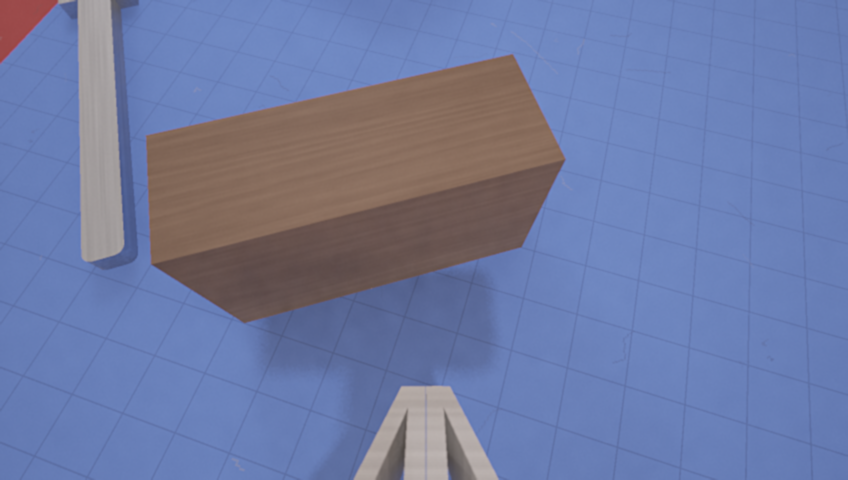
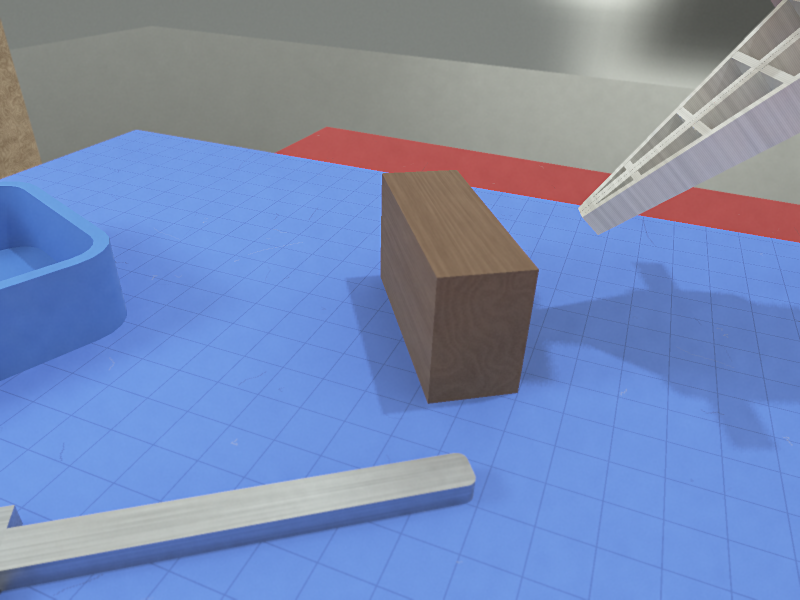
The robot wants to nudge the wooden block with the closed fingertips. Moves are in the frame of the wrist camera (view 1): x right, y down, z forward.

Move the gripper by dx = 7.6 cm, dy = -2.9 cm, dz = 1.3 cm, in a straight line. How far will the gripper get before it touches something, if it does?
All the way

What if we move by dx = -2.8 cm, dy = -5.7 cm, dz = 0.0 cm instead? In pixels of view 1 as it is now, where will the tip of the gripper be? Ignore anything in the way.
(291, 138)

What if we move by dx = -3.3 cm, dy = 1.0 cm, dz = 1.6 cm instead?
(291, 424)

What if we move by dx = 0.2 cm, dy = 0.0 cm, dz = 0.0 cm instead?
(434, 409)

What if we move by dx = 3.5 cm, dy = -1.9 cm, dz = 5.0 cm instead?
(534, 292)
